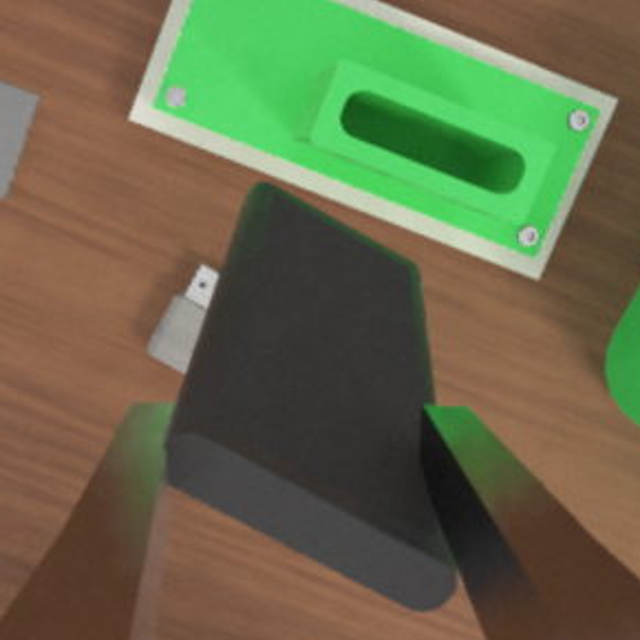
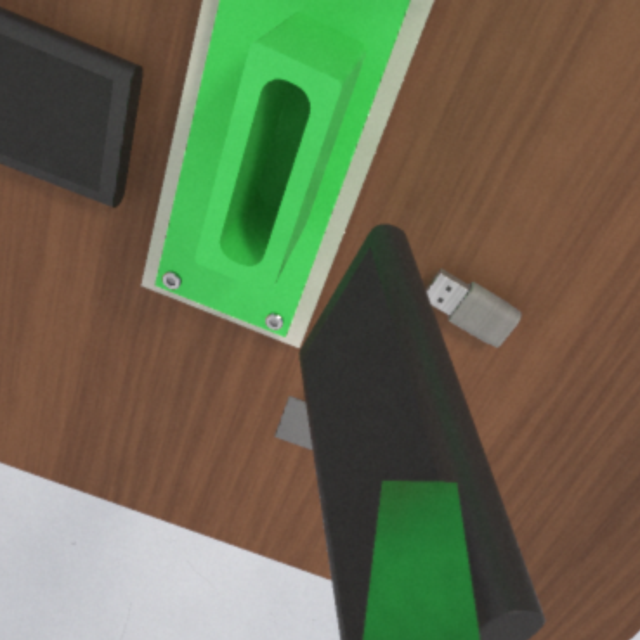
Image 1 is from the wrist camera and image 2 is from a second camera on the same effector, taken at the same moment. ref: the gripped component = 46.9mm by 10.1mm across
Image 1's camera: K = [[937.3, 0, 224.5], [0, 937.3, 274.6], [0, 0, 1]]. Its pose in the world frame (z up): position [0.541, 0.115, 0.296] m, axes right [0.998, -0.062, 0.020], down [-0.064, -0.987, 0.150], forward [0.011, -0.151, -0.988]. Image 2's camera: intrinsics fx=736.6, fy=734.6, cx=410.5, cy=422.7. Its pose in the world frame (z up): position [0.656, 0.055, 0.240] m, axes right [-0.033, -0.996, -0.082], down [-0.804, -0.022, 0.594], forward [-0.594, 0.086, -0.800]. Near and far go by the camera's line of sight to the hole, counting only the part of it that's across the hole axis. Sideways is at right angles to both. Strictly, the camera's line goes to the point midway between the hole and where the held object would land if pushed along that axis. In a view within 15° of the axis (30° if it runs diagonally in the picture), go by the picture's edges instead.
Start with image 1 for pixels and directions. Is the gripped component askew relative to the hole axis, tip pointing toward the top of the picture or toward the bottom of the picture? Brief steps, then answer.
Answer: Tip at (332, 239)
50 mm back along its center line: (323, 338)
If it were straight, that would be at (367, 269)
The difference has a component of 72.0 px toward the bottom of the picture
At about 5.14 px/mm, that's 72.0 / 5.14 = 14.0 mm
Its rear end leans asin(14.0 / 50) = 16° that way, so its tip points toward the top of the picture
=> Up

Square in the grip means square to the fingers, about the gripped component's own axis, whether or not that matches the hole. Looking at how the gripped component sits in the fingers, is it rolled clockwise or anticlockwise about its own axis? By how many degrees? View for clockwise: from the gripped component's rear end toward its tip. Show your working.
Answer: Across its tip, its midline runs from (247, 192) to (415, 285)
Square in the fingers, that would run from (236, 233) to (431, 244)
So it's rolled about 28° clockwise
=> Clockwise, 28°

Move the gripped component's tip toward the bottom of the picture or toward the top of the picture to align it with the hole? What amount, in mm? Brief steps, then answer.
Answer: Tip at (332, 239), hole at (433, 143)
Gap along the axis ≈ 10.4 mm
Pushed straight in, it lands at (327, 234)
Its miss has a component of 91.3 px toward the bottom of the picture
Scale that way ≈ 3.99 px/mm
Offset = 91.3 / 3.99 = 22.9 mm
=> Up, 22.9 mm

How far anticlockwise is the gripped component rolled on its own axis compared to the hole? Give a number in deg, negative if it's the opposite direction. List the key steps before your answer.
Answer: Across its tip, its midline runs from (247, 192) to (415, 285)
Matched to the hole, that would run from (242, 203) to (421, 274)
So it's rolled about 8° clockwise
=> -8
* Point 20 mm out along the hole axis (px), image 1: (454, 144)
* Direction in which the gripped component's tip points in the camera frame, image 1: [0.14, -0.42, 0.90]
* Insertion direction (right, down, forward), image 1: [-0.02, -0.15, 0.99]
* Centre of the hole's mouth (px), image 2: (262, 179)
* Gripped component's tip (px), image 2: (350, 300)
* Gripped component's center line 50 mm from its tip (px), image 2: (383, 440)
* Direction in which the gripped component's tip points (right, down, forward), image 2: [-0.20, -0.71, 0.68]
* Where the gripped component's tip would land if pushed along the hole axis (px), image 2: (355, 282)
